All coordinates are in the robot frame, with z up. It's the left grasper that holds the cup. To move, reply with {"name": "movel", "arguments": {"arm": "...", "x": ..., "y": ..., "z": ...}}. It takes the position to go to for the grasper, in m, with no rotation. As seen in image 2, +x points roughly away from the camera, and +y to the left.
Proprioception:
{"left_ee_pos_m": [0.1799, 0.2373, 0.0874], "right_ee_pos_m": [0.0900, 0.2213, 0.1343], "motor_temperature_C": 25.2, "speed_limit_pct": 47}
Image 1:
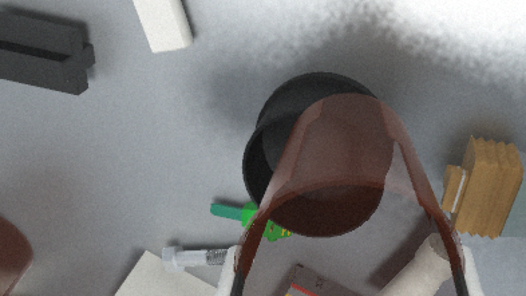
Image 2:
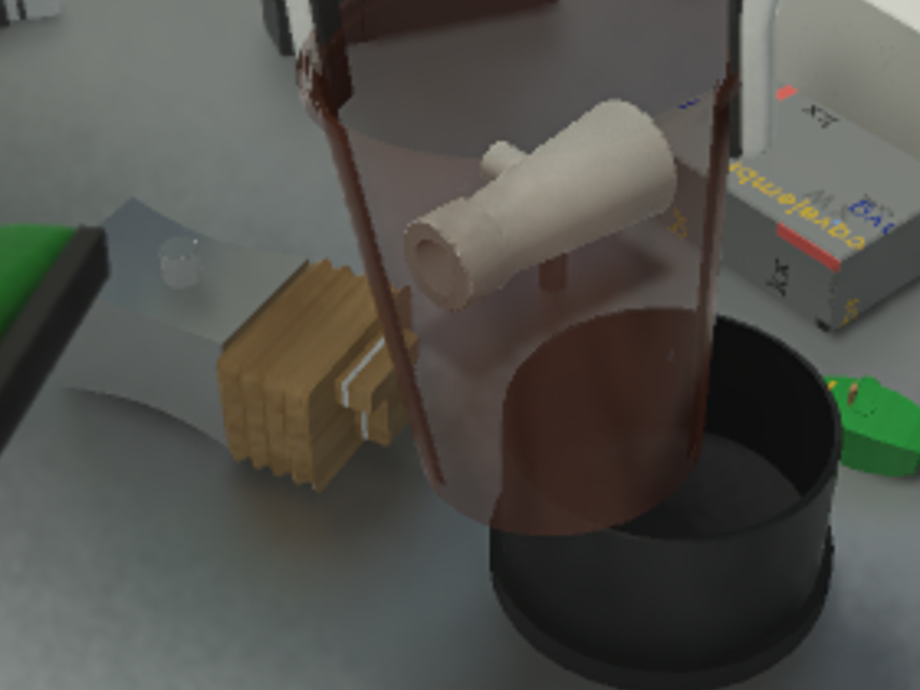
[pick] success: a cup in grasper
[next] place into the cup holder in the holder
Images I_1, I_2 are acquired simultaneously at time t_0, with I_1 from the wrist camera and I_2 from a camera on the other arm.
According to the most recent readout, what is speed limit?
47%
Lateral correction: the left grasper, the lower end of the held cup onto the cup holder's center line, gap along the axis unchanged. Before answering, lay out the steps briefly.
Now at [0.1799, 0.2373, 0.0874]
Move by [0.0094, -0.0164, 0.0000]
x: 0.1799 + 0.0094 = 0.1893
y: 0.2373 - 0.0164 = 0.2209
z: 0.0874 + 0.0000 = 0.0874
Final answer: {"name": "movel", "arguments": {"arm": "left", "x": 0.1893, "y": 0.2209, "z": 0.0874}}
